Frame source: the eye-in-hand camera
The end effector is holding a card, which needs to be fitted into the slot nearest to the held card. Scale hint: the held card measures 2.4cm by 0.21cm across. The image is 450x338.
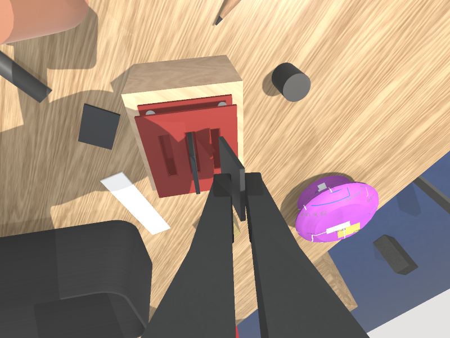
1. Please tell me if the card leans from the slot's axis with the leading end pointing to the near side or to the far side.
far side

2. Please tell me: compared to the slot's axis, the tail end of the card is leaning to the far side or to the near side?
near side

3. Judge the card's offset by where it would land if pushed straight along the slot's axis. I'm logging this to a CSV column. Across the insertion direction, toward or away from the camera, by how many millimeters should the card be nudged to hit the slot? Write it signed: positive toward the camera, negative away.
-5.5

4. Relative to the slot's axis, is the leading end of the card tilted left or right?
left

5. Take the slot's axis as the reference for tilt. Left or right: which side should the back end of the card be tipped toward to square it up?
Left

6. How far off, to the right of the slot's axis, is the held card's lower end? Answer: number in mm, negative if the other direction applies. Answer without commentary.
+1.7

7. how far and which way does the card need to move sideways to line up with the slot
1.7 mm left
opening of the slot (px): (216,150)
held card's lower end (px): (222,159)
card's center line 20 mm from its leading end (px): (233,180)
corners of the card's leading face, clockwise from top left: (218,136), (222,135), (225,180), (221,180)
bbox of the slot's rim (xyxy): [210, 129, 221, 169]
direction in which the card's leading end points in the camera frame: [-0.25, -0.47, 0.85]
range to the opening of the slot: 13.6 cm
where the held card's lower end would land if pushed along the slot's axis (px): (217,141)
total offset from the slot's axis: 5.8 mm
